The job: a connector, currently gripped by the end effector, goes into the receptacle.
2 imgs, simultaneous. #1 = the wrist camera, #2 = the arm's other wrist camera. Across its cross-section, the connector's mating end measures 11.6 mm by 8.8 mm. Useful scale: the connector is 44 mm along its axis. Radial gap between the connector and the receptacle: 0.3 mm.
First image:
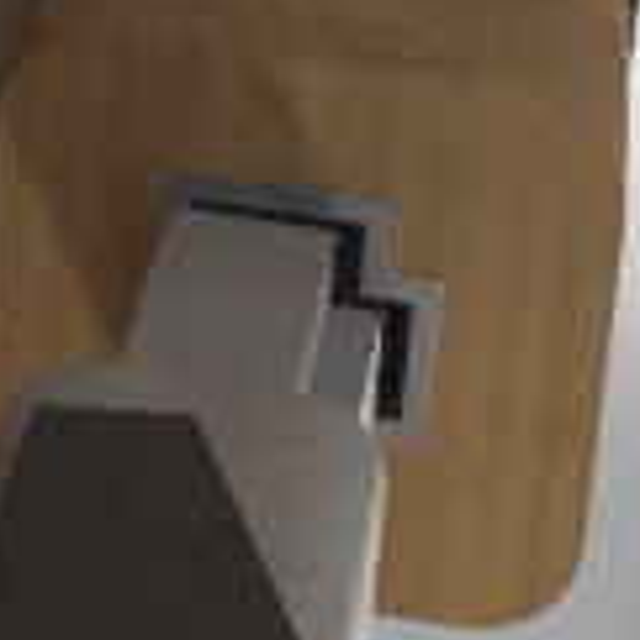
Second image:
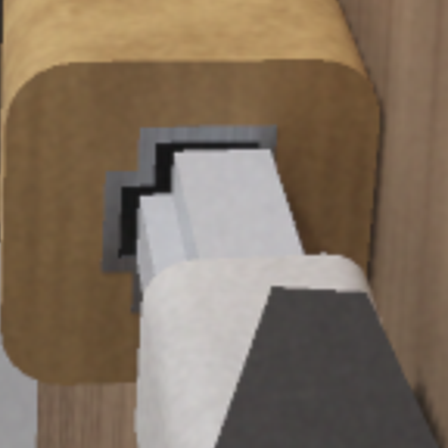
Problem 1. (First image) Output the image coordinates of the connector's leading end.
(244, 343)

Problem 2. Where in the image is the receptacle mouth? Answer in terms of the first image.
(267, 341)

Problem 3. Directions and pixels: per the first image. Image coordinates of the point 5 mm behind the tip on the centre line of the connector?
(225, 405)

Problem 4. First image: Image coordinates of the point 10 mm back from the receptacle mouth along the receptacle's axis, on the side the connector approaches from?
(237, 477)

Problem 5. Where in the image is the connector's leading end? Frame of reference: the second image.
(216, 222)

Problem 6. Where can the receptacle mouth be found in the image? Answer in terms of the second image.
(203, 219)

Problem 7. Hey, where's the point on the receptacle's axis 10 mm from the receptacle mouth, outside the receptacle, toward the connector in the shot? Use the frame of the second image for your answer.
(219, 301)

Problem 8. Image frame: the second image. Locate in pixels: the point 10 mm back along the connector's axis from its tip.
(238, 306)

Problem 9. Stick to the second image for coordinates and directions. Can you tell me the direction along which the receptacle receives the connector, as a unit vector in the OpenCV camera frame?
[-0.16, -0.29, 0.94]

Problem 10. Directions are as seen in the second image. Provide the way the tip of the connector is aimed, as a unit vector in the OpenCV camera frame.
[-0.19, -0.31, 0.93]

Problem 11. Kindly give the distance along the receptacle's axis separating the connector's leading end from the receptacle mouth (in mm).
0.4 mm

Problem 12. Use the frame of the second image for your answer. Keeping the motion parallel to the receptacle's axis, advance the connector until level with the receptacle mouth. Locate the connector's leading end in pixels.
(216, 219)

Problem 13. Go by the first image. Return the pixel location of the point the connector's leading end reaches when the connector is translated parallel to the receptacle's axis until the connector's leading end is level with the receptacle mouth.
(245, 338)

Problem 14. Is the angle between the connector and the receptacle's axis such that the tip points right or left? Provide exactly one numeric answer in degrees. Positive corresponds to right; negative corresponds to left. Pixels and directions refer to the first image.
2

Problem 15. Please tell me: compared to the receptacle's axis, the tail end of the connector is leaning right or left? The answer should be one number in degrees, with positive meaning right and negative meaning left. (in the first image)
-2
